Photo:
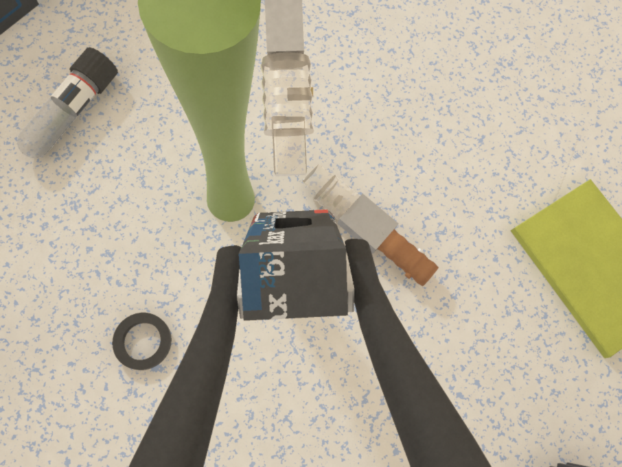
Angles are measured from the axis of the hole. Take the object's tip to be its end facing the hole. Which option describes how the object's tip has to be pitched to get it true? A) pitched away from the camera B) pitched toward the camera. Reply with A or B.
A
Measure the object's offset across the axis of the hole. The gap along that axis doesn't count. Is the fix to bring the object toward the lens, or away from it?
Away from the lens, 2.4 mm.
